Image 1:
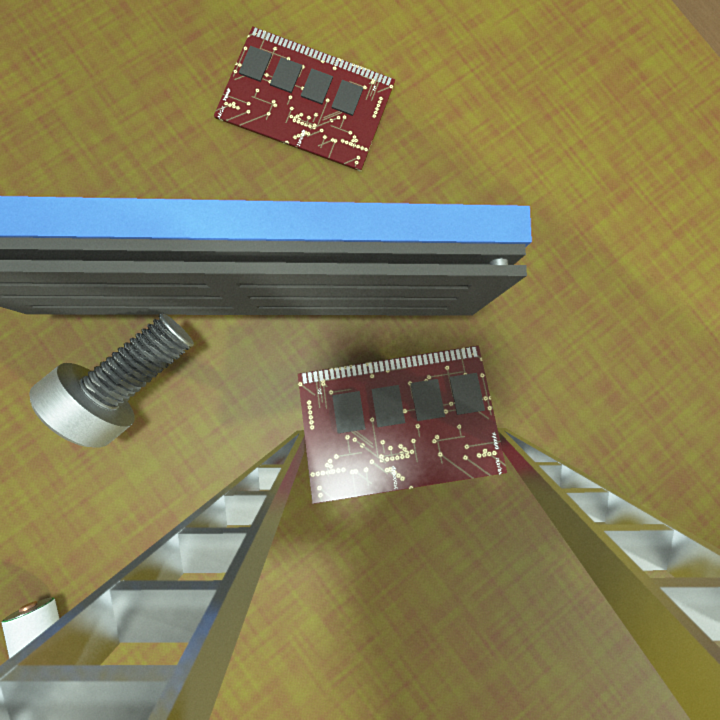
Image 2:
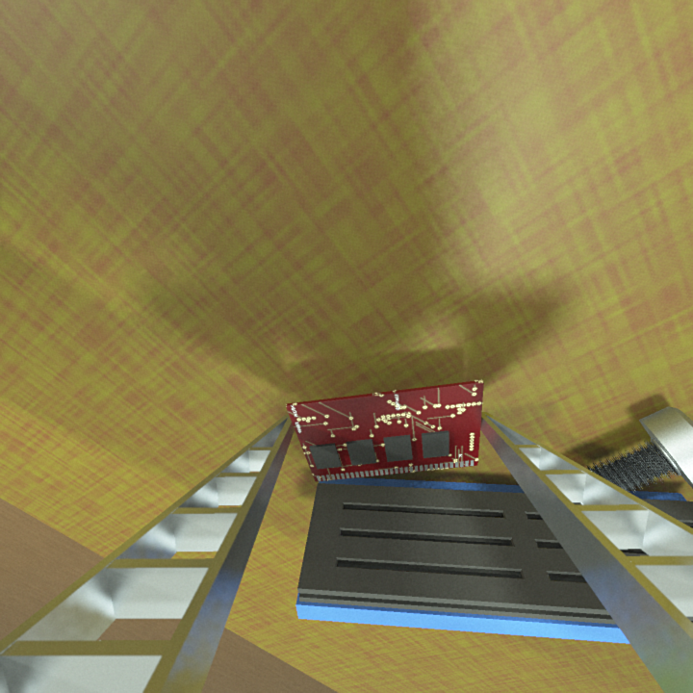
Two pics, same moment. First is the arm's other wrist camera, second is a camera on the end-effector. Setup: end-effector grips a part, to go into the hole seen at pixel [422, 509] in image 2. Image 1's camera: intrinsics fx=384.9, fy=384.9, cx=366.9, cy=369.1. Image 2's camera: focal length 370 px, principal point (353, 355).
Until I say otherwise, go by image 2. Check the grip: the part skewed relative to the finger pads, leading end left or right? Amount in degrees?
right, 8 degrees
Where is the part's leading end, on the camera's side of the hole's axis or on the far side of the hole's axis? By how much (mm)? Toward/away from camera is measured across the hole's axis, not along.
far side, 1.9 mm
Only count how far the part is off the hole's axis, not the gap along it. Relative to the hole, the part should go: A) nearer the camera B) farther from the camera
A
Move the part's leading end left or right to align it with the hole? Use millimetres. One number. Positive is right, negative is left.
12.7
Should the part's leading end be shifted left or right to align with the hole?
right
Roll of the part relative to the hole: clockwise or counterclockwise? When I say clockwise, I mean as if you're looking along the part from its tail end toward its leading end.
counterclockwise
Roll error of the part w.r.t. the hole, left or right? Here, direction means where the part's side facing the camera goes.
right
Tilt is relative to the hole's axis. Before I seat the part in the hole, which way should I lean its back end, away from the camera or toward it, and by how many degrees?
Away from the camera, by 8 degrees.
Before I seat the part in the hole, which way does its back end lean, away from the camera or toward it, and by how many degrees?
Toward the camera, by 8 degrees.
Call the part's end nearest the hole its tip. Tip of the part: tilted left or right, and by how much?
Right by 7°
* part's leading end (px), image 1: (388, 359)
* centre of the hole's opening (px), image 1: (354, 307)
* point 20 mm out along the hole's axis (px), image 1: (354, 363)
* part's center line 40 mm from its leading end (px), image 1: (407, 472)
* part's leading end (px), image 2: (394, 472)
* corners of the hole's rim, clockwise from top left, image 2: (344, 503), (501, 511), (503, 516), (344, 508)
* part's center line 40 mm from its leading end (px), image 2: (383, 404)
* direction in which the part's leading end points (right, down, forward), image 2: [0.16, 0.78, 0.61]
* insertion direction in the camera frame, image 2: [0.02, 0.85, 0.52]
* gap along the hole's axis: 18.4 mm
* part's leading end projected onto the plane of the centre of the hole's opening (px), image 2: (393, 501)
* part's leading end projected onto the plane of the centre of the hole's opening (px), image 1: (387, 310)
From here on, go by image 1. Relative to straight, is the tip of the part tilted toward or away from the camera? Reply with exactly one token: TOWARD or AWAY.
AWAY
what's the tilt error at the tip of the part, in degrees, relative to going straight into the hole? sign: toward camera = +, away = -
-7°
